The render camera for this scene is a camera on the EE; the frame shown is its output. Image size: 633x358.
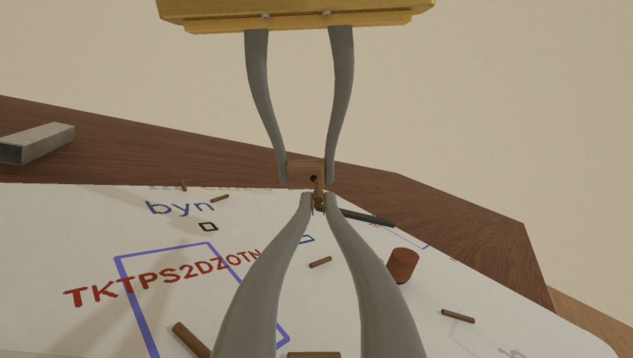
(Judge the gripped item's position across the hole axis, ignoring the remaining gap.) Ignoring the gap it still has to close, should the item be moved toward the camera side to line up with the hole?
No

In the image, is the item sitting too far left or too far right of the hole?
Right

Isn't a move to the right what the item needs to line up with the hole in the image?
No

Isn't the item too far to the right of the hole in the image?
Yes
